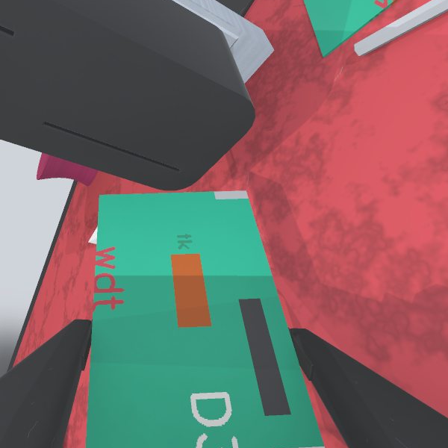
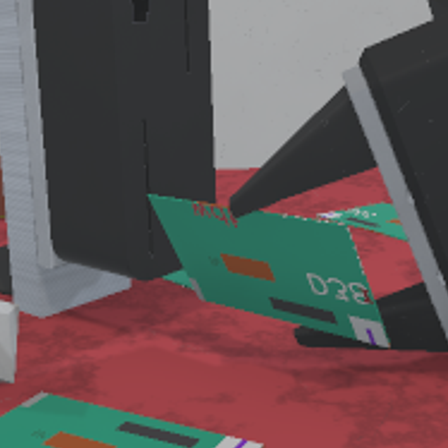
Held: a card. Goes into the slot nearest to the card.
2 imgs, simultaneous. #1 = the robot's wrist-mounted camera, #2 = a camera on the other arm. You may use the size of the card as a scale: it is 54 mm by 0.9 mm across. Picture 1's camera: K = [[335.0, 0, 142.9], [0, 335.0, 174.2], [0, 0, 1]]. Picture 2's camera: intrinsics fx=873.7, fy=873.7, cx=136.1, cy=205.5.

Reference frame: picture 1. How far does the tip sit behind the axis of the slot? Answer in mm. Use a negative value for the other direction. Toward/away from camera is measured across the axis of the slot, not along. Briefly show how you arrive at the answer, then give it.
Picture 1: tip at (173, 193), slot at (117, 149)
Picture 2: tip at (174, 248), slot at (148, 188)
Let g be the gap along the axis, d the offset away from picture 1's camera, and s the offset to the right in picture 1
s ≈ 19.2 mm
In picture 1 it looks 15.6 mm out along the axis: 0.71 g + 0.7 d - 0.08 s = 15.6
In picture 2 it looks 13.2 mm out along the axis: 0.71 g - 0.48 d + 0.52 s = 13.2
Solving: g = 12.5 mm, d = 11.8 mm
Final answer: +11.8
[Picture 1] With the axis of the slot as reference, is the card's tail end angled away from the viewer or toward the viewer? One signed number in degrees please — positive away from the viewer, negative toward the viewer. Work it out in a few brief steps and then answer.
If it were straight, the card would be seen about 53° from end-on
It's seen about 53° from end-on
Its tail end leans 53 - 53 = 0°
Final answer: 0
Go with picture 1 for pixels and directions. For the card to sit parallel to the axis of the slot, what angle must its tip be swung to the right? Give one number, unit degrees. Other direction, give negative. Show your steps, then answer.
Tip at (173, 193)
50 mm back along its center line: (191, 339)
If it were straight, that would be at (191, 339)
The difference has a component of 0.0 px to the right
At about 3.7 px/mm, that's 0.0 / 3.7 = 0.0 mm
Its tail end leans asin(0.0 / 50) = 0° that way
Final answer: 0
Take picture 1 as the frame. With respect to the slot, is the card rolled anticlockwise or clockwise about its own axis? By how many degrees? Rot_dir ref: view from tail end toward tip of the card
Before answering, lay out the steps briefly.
Across its tip, its midline runs from (103, 195) to (242, 191)
Matched to the slot, that would run from (109, 172) to (227, 210)
So it's rolled about 29° anticlockwise
Final answer: 29 degrees anticlockwise
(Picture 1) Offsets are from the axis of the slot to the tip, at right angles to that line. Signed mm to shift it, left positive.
19.2 mm
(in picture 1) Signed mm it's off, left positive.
-19.2 mm
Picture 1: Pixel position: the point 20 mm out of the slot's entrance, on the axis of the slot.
(117, 193)
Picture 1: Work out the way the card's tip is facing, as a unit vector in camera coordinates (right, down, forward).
[-0.04, -0.76, 0.65]
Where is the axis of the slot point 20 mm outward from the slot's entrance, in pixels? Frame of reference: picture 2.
(186, 194)
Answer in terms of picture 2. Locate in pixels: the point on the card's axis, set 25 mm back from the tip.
(223, 259)
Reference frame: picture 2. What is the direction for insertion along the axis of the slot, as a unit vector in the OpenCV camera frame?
[-0.69, -0.11, 0.71]
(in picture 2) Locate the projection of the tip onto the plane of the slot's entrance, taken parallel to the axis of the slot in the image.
(152, 244)
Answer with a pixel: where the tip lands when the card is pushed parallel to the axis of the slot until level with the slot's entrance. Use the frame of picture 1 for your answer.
(169, 167)
